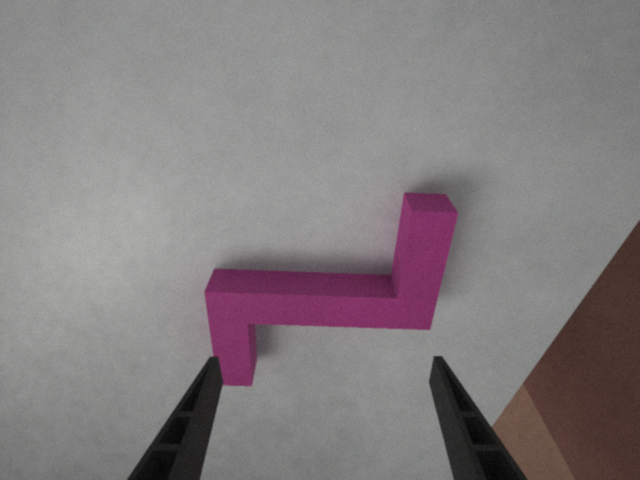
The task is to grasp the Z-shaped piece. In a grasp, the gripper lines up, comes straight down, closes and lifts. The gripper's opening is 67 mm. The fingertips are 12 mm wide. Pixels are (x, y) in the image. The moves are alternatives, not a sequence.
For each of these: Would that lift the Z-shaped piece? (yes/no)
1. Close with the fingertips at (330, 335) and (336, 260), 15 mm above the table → yes
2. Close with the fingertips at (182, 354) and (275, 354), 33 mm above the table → no
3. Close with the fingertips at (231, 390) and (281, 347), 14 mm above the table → no
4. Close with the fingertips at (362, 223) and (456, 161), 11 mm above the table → no
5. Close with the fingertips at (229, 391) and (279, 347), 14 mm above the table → no
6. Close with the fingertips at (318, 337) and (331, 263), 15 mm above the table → yes
